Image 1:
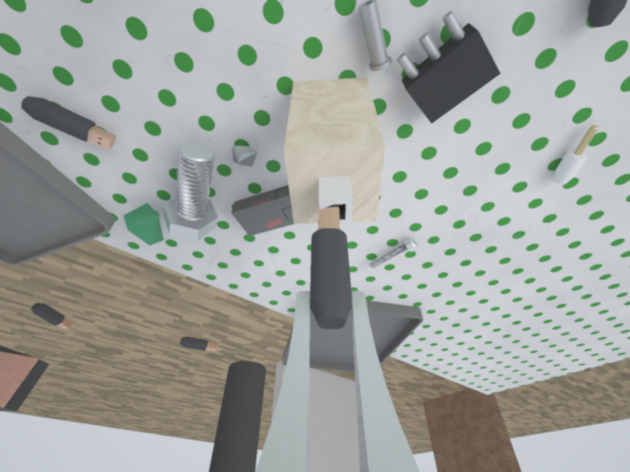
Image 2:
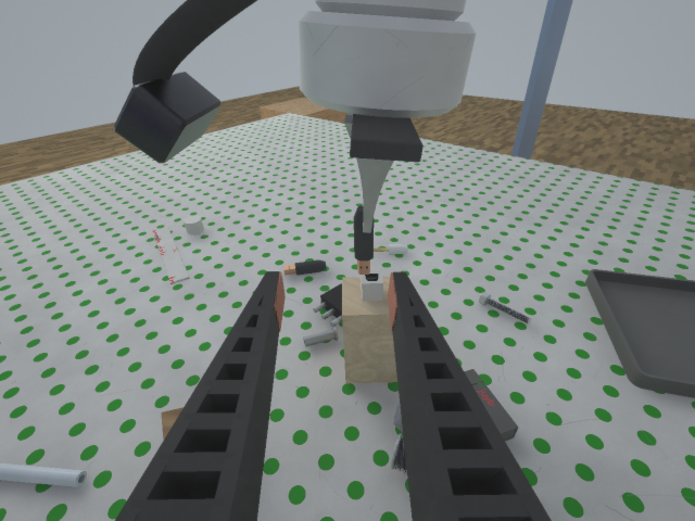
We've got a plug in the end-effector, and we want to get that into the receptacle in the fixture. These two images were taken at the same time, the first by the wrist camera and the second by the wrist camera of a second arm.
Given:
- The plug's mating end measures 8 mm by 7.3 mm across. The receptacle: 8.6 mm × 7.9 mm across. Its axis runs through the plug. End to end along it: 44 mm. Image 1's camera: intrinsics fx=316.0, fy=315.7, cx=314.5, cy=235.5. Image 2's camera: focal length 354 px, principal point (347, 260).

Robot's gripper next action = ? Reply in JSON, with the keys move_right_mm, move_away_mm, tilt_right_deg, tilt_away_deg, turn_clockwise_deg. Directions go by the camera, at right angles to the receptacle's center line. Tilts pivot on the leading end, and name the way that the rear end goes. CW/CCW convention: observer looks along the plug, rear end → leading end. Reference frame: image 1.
{"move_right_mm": 2.9, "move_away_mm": 5.3, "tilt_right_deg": 0, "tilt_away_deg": 0, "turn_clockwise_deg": -2}
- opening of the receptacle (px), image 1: (335, 212)
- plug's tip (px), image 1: (328, 215)
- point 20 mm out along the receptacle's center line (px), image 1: (338, 250)
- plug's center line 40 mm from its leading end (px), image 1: (331, 311)
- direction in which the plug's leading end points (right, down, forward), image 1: [0.01, -0.73, 0.69]
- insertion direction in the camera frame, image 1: [0.01, -0.73, 0.69]
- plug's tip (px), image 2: (364, 271)
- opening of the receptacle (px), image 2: (371, 277)
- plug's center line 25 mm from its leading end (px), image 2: (363, 237)
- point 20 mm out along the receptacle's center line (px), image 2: (372, 251)
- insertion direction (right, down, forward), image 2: [0.03, 0.82, 0.57]
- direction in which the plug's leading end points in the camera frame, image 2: [0.03, 0.82, 0.57]
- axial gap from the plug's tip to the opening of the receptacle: 7.0 mm
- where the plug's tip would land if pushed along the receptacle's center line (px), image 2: (364, 280)
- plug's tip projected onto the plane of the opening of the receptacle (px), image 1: (327, 202)
